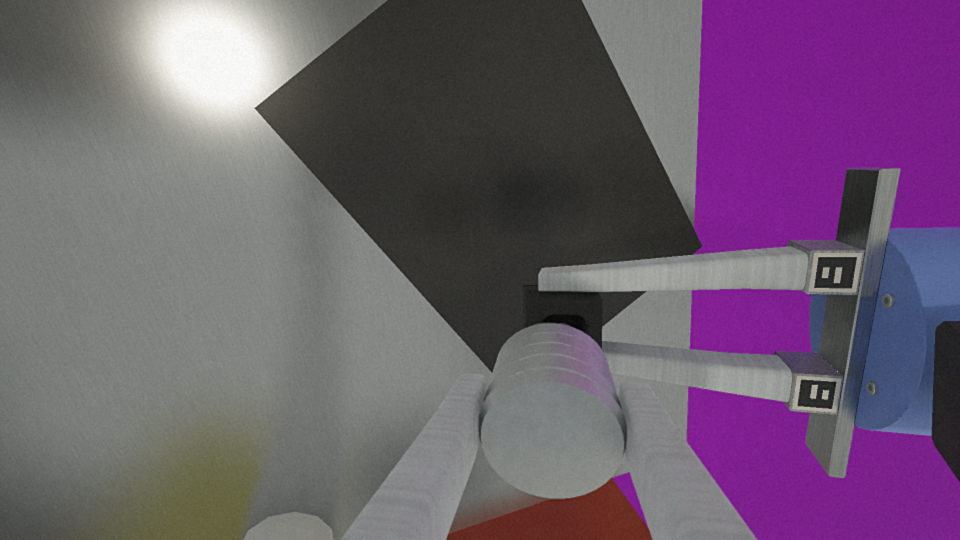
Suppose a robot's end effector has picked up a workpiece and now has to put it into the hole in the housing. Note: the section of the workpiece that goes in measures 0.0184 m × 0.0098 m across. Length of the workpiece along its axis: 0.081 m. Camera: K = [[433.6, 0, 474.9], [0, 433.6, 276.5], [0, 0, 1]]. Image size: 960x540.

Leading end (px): [551, 333]
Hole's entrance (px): [563, 327]
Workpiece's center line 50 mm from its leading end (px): [551, 386]
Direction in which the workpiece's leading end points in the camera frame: [0.17, -0.21, 0.96]
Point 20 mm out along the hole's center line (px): [567, 346]
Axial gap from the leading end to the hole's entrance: 7.8 mm
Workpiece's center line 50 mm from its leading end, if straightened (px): [560, 393]
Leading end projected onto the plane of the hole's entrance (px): [550, 326]
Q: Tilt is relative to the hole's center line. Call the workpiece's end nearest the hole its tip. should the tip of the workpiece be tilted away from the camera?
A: no
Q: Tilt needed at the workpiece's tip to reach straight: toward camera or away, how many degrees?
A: Toward, 3°
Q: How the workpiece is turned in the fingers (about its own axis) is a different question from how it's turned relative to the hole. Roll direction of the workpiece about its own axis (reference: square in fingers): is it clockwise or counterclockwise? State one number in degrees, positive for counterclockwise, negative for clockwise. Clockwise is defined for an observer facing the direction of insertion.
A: 0
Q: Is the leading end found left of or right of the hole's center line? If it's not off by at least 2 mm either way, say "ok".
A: Left
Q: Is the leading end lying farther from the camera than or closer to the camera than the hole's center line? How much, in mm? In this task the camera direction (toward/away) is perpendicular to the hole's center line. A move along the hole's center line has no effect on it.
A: Closer, 1.5 mm
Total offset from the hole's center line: 5.7 mm
